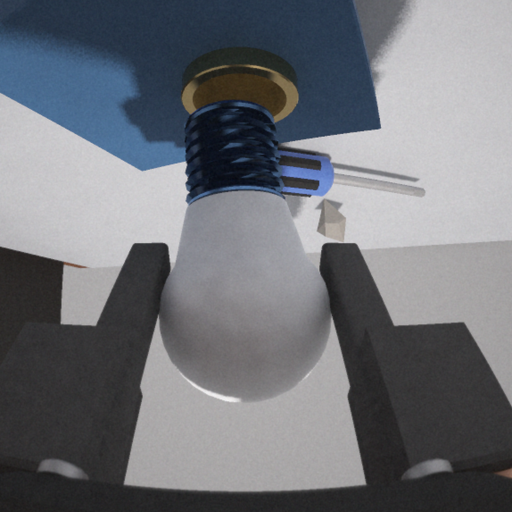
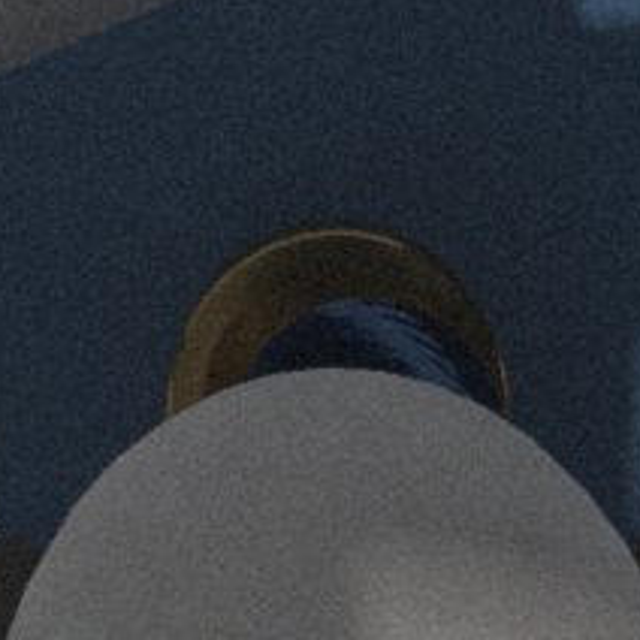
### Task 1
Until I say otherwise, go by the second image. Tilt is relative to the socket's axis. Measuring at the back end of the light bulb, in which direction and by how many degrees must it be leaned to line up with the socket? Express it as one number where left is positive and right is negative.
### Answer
-4.8°
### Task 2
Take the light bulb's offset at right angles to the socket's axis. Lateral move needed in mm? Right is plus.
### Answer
-2.7 mm
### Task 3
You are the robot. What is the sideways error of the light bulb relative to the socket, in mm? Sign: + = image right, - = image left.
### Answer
+2.7 mm
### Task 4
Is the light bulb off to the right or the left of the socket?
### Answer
It's off to the right.
